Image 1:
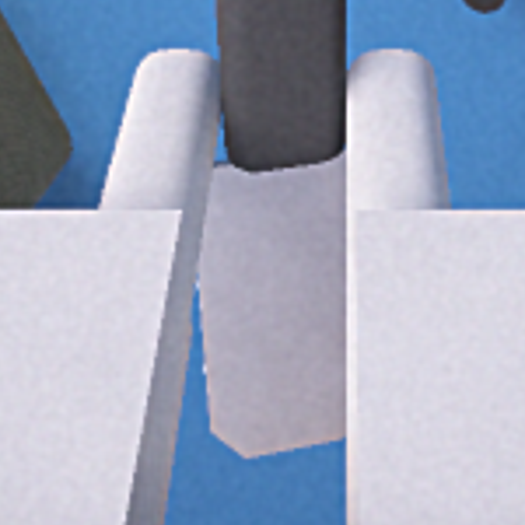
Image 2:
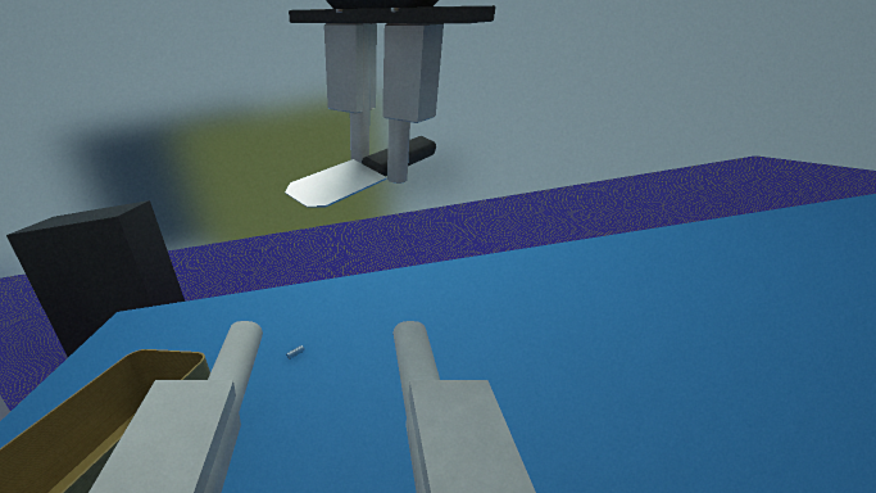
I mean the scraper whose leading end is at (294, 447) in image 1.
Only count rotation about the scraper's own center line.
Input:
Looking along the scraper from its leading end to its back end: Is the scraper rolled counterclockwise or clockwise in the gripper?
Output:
clockwise
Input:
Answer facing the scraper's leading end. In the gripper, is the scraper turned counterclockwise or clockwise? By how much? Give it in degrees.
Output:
clockwise, 13°
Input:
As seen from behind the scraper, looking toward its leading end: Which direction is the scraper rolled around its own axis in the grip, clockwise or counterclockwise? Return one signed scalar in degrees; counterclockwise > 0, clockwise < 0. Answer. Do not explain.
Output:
+13
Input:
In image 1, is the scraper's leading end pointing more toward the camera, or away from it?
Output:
away
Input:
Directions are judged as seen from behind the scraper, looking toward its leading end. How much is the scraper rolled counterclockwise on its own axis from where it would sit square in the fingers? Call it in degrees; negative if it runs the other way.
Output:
+13
